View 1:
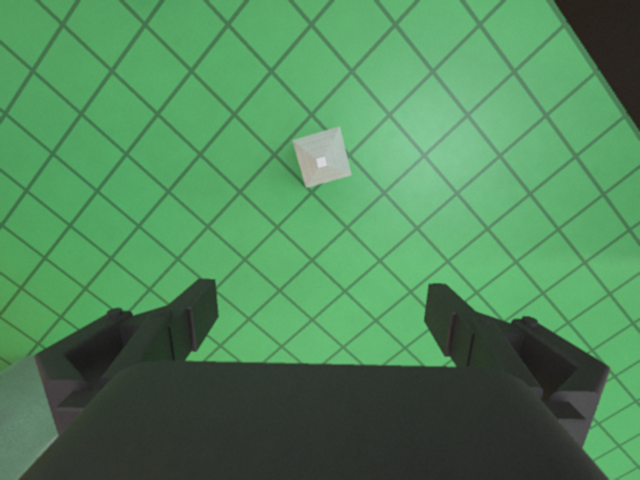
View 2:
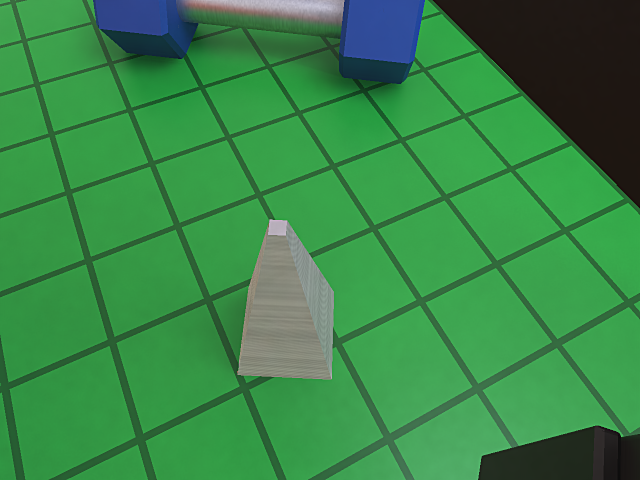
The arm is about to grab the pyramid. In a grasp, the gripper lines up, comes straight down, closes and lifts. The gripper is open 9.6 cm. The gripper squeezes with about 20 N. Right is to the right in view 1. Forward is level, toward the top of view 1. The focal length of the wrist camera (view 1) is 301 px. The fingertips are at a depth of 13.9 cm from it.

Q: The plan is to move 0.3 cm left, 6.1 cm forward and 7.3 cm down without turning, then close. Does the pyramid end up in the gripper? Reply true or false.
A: true
